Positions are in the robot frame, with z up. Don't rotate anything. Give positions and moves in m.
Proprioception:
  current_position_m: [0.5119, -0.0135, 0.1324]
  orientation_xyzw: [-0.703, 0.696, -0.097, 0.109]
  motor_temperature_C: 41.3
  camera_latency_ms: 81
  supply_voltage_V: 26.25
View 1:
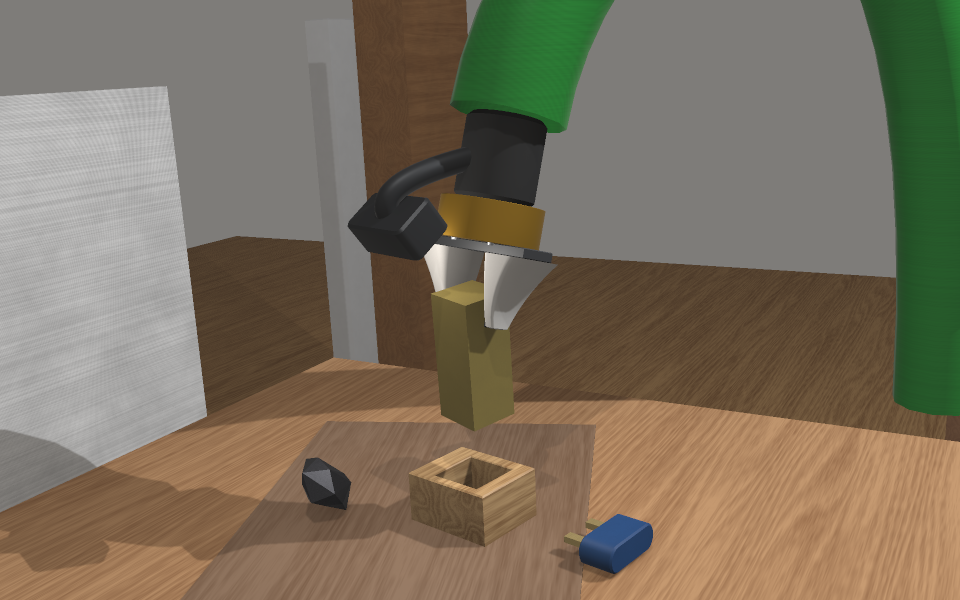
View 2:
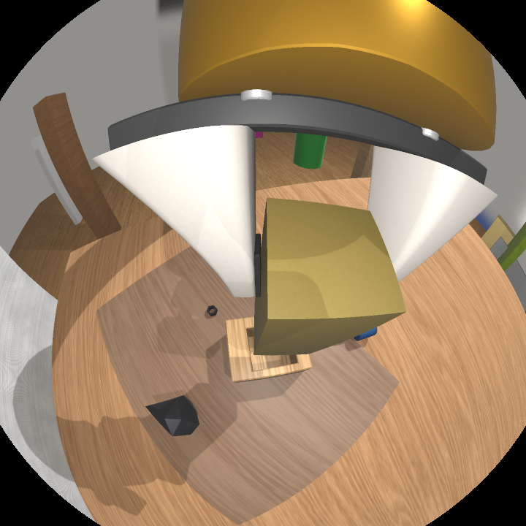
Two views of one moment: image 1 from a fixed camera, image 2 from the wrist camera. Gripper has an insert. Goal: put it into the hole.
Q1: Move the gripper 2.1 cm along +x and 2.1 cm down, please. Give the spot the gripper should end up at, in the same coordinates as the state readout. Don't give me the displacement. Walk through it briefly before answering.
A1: Now at [0.5119, -0.0135, 0.1324]
Move by [0.0210, 0.0000, -0.0210]
x: 0.5119 + 0.0210 = 0.5329
y: -0.0135 + 0.0000 = -0.0135
z: 0.1324 - 0.0210 = 0.1114
=> [0.5329, -0.0135, 0.1114]
